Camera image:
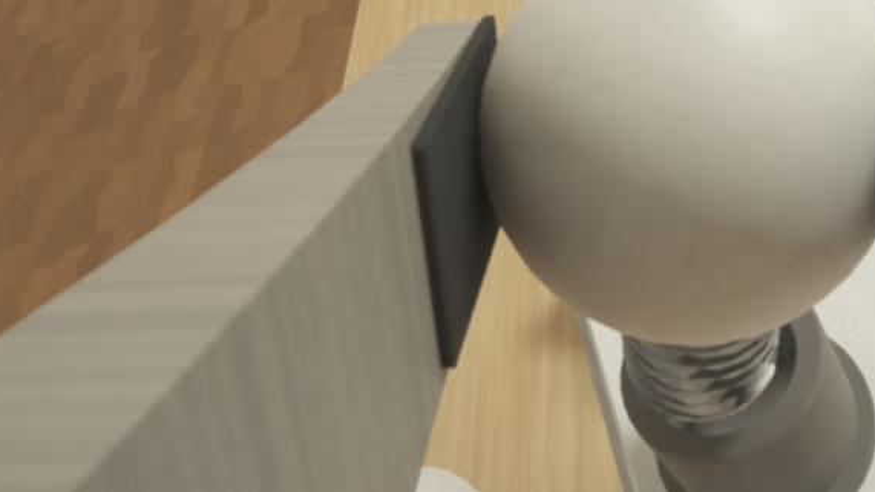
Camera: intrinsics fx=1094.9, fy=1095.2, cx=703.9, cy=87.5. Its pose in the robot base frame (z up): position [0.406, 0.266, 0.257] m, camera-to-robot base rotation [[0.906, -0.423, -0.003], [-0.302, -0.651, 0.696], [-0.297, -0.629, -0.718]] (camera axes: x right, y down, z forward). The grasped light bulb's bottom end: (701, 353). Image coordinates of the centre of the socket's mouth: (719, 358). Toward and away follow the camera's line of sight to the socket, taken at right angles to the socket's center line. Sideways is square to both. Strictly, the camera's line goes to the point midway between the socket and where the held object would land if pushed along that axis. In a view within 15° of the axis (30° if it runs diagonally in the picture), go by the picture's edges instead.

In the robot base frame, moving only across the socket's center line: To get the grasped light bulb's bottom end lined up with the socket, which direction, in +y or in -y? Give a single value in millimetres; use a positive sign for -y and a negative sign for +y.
-1
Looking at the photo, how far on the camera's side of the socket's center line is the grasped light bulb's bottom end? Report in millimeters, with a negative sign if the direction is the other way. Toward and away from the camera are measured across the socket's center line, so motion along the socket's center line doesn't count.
0
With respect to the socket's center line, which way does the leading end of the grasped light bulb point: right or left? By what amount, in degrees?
15° left
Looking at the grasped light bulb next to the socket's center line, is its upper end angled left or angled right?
Right
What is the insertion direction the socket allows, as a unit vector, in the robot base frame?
[0.00, 0.00, -1.00]
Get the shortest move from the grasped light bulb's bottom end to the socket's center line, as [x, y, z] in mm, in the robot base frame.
[1.3, 0.7, 0.0]
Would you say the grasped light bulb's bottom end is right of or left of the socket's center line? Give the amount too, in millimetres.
1 mm left
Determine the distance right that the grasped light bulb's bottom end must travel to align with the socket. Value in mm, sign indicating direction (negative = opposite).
+1
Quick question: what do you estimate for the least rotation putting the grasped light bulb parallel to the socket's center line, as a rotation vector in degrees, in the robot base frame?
[-4, -16, 0]
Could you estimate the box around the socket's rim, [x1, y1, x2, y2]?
[644, 288, 796, 435]
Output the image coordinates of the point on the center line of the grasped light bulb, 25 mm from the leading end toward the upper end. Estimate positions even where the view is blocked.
(696, 219)
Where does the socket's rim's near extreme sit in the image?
(759, 419)
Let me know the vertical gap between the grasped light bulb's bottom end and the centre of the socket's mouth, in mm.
4
